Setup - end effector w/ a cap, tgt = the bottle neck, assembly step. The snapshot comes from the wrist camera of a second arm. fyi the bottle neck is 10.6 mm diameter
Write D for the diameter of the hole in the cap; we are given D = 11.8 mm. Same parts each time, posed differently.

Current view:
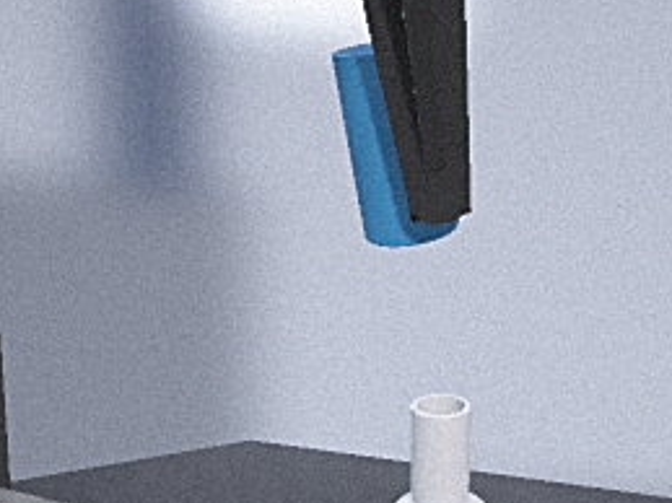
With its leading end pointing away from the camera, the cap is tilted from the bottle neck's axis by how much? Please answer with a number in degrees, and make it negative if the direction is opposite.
7

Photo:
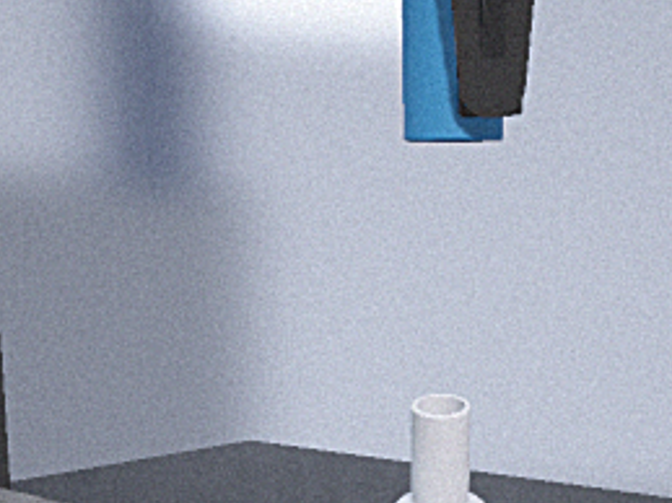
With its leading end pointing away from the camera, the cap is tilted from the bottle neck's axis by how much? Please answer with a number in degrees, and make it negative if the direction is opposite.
-7

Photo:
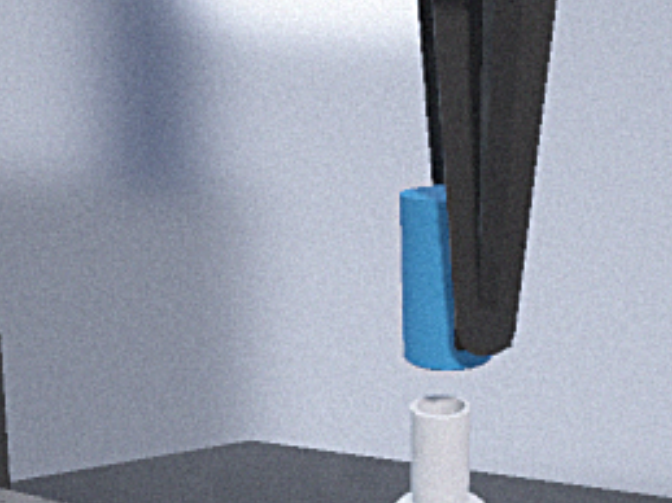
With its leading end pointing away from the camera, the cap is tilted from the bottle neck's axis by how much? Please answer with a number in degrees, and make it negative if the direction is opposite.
0

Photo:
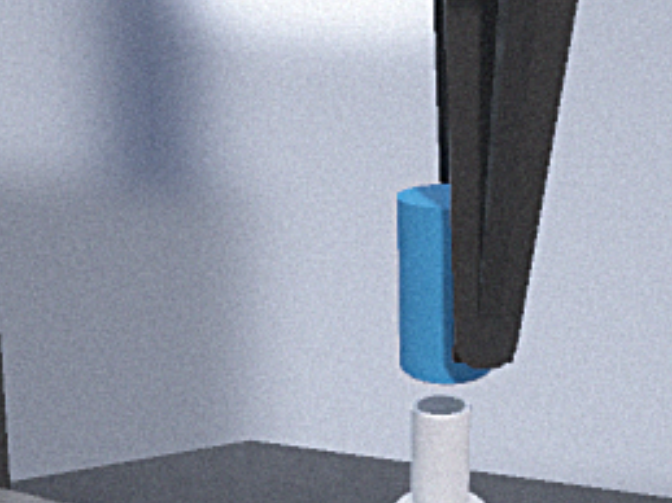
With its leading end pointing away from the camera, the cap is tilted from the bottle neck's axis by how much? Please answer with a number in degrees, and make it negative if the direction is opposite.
4
